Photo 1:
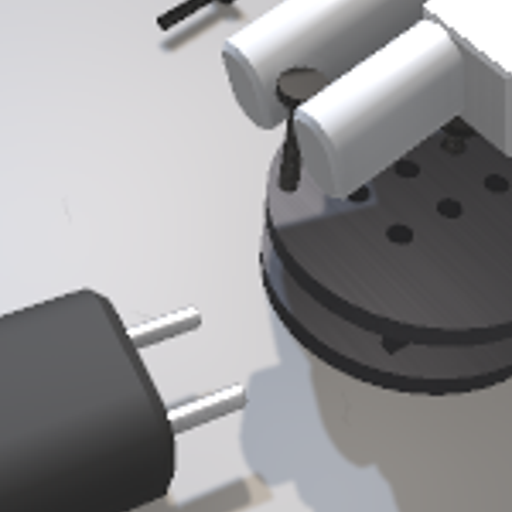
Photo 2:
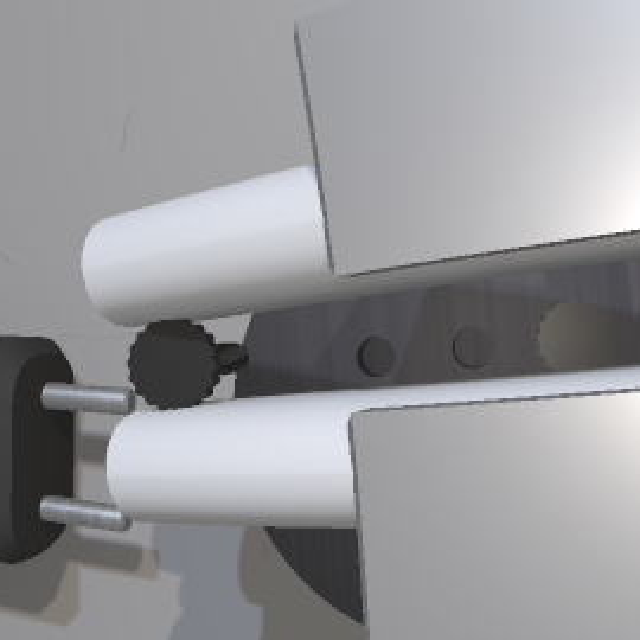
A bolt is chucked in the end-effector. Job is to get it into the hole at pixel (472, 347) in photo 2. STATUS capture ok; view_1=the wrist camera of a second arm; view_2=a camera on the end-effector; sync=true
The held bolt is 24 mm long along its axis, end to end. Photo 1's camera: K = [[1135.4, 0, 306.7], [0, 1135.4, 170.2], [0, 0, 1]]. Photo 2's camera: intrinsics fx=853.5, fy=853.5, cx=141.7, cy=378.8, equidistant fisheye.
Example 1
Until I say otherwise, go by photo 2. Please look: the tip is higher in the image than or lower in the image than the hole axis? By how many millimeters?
lower, 1.6 mm

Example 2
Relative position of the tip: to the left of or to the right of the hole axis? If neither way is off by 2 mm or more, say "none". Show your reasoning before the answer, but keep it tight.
Tip at [234, 357], hole at [472, 347]
Gap along the axis ≈ 9.4 mm
Pushed straight in, it lands at [255, 355]
Its miss has a component of 218.4 px left
Scale that way ≈ 7.31 px/mm
Offset = 218.4 / 7.31 = 29.9 mm
Final answer: left

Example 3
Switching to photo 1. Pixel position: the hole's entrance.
[406, 169]

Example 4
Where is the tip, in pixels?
[287, 186]

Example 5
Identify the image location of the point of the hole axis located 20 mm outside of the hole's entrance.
[423, 94]

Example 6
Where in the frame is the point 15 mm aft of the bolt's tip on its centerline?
[297, 125]

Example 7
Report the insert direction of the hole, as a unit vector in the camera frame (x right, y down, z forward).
[-0.09, 0.71, 0.70]

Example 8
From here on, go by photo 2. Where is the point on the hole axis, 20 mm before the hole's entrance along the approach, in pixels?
[466, 352]

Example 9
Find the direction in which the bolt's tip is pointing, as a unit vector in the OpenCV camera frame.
[0.37, -0.05, 0.93]

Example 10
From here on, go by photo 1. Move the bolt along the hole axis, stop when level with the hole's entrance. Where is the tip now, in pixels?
[283, 220]

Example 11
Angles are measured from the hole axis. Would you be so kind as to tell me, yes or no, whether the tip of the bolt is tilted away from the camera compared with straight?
No

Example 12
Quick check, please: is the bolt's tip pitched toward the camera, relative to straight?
Yes
